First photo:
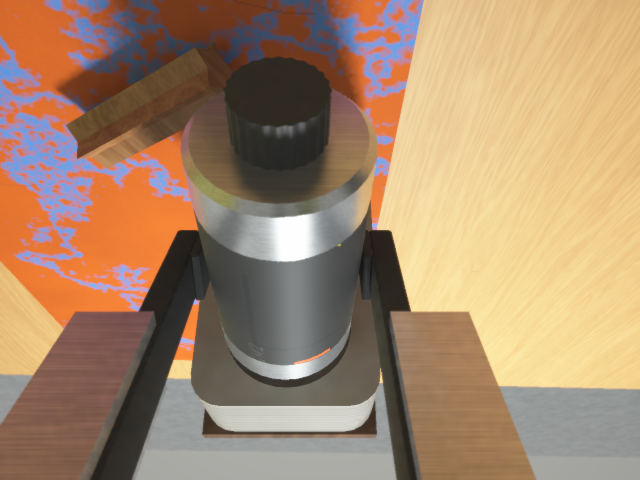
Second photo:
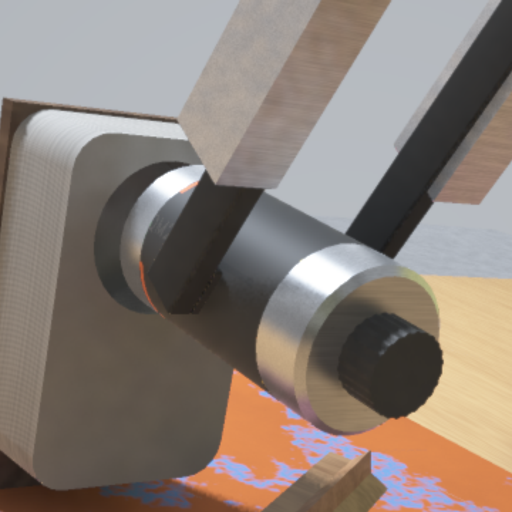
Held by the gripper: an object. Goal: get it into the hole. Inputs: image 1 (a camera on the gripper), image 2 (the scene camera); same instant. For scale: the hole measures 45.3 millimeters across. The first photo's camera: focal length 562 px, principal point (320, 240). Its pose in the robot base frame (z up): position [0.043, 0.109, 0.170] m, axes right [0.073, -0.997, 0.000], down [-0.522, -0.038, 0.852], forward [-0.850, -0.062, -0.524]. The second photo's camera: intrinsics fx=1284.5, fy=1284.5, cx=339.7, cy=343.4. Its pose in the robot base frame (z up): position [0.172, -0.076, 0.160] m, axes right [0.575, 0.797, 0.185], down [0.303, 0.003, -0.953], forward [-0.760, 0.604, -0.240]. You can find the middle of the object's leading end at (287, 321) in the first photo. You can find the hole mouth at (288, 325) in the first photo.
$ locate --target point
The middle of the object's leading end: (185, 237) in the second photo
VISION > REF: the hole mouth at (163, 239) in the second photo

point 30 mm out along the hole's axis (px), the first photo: (283, 288)
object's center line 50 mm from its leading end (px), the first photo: (283, 234)
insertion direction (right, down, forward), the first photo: [0.00, 0.52, 0.85]
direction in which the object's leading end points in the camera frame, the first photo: [-0.03, 0.59, 0.81]
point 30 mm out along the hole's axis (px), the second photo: (223, 266)
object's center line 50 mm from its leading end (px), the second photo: (286, 300)
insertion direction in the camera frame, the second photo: [-0.63, -0.30, 0.71]
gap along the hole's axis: 10.8 mm
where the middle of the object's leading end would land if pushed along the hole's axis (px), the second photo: (165, 228)
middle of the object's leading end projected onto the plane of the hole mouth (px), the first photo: (288, 333)
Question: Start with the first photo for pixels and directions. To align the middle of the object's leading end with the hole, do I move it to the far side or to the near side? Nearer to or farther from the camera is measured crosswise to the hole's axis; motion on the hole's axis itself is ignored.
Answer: far side
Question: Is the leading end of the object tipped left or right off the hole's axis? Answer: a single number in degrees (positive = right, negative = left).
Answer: -2.3
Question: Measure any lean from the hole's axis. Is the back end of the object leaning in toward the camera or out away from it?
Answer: away
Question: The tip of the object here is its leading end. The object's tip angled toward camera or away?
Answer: toward
